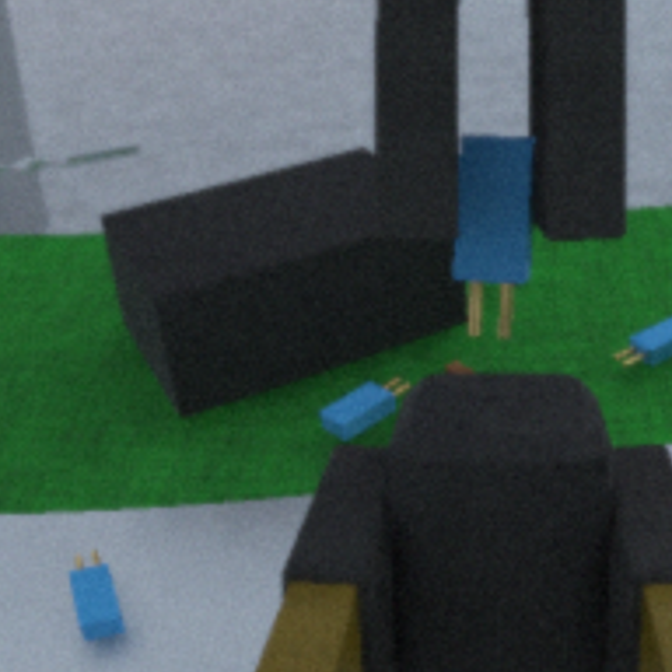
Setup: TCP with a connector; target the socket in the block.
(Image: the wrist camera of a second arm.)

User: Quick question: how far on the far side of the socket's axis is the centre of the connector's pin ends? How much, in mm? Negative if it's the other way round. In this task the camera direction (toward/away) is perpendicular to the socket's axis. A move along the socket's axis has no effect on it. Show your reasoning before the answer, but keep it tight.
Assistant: Tip at (489, 335), socket at (508, 398)
Gap along the axis ≈ 7.1 mm
Pushed straight in, it lands at (489, 395)
Its miss has a component of 3.0 px farther from the camera
Scale that way ≈ 2.36 px/mm
Offset = 3.0 / 2.36 = 1.3 mm
So: 1.3
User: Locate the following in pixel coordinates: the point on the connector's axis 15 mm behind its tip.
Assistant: (496, 204)
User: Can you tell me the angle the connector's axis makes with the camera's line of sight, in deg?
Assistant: 78
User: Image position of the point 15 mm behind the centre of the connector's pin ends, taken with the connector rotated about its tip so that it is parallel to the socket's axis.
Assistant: (489, 204)
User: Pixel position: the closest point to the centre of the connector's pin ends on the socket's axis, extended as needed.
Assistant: (508, 337)
